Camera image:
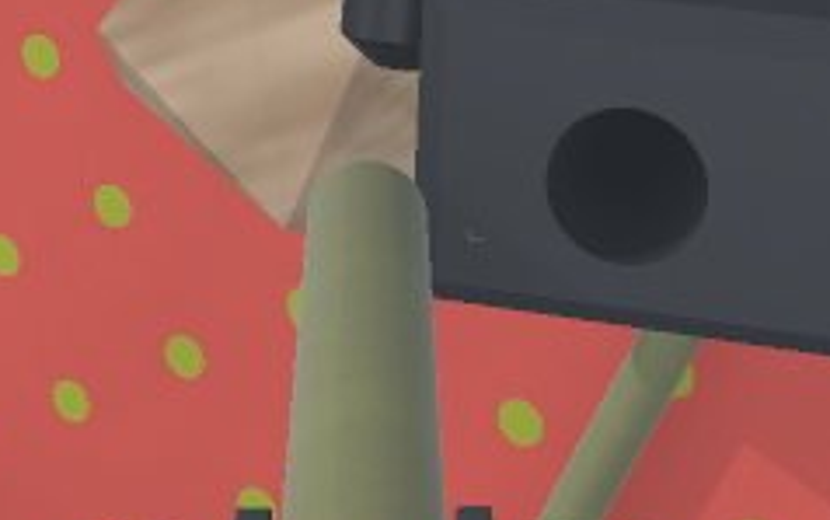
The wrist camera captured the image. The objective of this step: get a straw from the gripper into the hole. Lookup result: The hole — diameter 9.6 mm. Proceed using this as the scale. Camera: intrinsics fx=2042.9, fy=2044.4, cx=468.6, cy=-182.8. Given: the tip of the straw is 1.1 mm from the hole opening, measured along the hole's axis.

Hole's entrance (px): [626, 187]
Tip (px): [367, 217]
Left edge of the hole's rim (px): [545, 180]
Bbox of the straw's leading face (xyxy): [308, 161, 426, 272]
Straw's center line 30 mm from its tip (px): [364, 474]
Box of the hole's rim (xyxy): [545, 107, 708, 265]
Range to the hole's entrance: 12.1 cm
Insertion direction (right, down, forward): [0.23, -0.16, 0.96]
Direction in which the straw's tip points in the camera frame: [-0.04, -0.19, 0.98]
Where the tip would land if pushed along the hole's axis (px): [372, 211]
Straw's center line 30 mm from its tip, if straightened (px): [183, 449]
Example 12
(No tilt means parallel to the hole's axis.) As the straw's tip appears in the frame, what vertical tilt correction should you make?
Tip tilted down
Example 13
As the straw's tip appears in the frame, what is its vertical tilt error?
Tip tilted up
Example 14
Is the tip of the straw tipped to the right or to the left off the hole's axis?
Left
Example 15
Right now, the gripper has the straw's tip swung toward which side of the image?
Left
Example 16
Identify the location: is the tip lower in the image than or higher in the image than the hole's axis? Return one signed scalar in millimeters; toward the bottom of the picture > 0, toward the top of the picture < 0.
2.8
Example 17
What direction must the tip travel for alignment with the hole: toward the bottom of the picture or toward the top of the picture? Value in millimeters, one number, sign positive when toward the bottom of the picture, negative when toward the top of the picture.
-2.8
